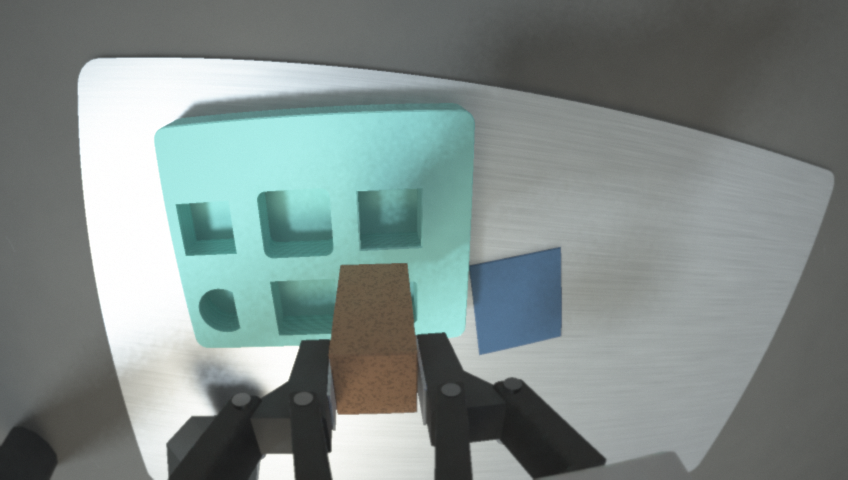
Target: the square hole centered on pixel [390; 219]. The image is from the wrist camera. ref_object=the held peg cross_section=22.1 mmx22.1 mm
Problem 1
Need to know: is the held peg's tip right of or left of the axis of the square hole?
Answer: Left
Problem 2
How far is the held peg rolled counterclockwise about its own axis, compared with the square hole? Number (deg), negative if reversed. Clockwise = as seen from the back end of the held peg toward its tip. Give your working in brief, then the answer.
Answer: Across its tip, its midline runs from x=344, y=292 to x=406, y=290
Matched to the square hole, that would run from x=344, y=292 to x=406, y=290
So it's rolled about 0°
Final answer: 0
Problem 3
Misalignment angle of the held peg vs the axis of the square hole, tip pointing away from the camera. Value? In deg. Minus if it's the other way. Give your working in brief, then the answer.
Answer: If it were straight, the held peg would be seen about 30° from end-on
It's seen about 33° from end-on
Its back end leans 33 - 30 = 3° away from the camera, so its tip points towards the camera
Final answer: -3
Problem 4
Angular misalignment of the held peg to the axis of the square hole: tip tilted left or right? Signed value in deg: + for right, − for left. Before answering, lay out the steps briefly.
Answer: Tip at x=375, y=291
30 mm back along its center line: x=375, y=347
If it were straight, that would be at x=379, y=344
The difference has a component of 4.5 px left
At about 3.48 px/mm, that's 4.5 / 3.48 = 1.3 mm
Its back end leans asin(1.3 / 30) = 2° that way, so its tip points right
Final answer: +2
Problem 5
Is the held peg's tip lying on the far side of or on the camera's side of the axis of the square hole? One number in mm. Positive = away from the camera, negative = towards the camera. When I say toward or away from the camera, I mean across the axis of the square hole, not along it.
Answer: +15.9
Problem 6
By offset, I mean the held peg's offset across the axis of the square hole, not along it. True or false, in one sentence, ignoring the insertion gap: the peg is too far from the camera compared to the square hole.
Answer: True, it is too far from the camera.
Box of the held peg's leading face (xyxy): [341, 263, 406, 317]
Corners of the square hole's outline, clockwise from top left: x=357, y=191, x=421, y=189, x=421, y=246, x=360, y=249
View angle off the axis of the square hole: 22°
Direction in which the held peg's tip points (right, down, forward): [-0.08, -0.44, 0.89]
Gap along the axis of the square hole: 23.3 mm
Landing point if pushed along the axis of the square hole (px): x=373, y=260
